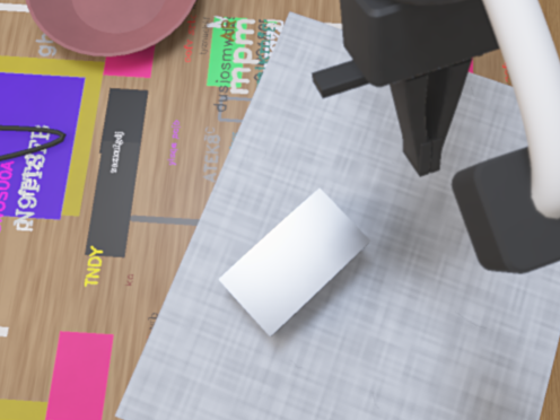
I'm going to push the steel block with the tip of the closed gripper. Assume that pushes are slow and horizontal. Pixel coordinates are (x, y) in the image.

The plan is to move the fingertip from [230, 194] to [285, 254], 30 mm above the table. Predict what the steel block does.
It slides along with almost no turn.
